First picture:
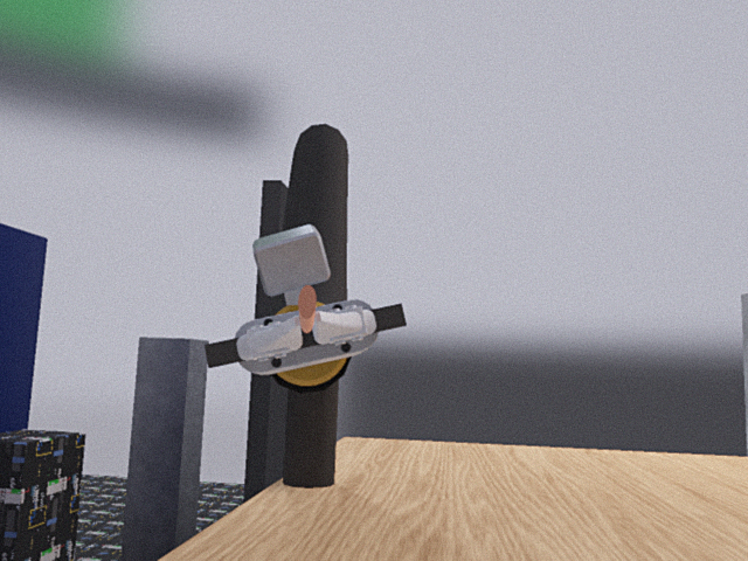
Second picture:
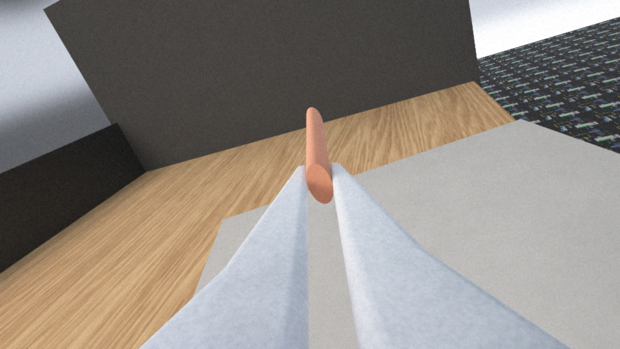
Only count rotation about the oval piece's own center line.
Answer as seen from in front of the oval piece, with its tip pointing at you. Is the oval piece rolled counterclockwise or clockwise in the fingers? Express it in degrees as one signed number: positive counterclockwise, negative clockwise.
-14.4
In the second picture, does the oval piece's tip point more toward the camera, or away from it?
Away
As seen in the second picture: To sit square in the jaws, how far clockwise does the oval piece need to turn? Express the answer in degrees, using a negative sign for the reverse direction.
14.4
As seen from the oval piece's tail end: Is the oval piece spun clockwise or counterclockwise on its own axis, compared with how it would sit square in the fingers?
Counterclockwise
